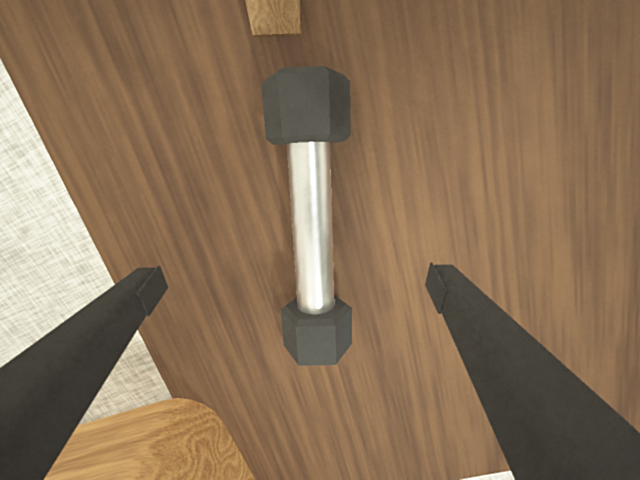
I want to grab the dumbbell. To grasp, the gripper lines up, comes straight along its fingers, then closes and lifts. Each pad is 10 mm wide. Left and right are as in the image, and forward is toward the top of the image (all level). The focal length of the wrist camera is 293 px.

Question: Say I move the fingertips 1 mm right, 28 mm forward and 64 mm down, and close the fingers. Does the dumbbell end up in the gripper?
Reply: No

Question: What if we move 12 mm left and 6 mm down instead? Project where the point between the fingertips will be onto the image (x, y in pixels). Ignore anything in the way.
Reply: [265, 268]

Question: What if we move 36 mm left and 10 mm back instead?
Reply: [197, 300]

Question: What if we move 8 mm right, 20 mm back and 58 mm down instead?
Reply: [319, 266]

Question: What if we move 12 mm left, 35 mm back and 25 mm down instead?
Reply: [277, 324]
